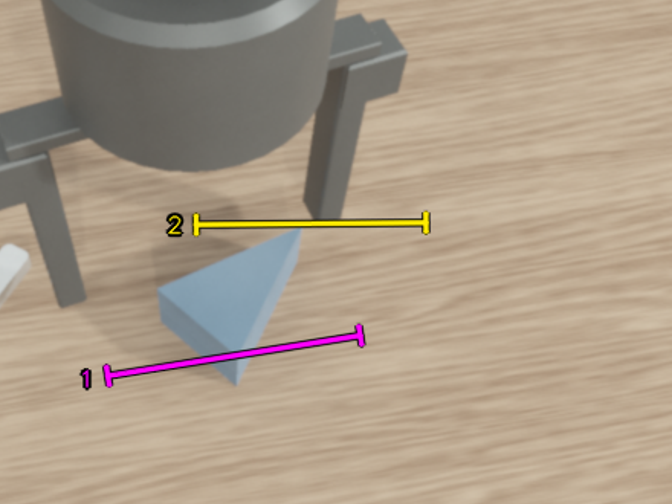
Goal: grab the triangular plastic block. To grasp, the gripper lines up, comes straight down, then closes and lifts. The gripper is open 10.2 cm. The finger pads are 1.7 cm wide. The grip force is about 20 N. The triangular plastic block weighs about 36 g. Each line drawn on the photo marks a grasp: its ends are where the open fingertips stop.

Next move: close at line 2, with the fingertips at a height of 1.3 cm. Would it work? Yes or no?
No
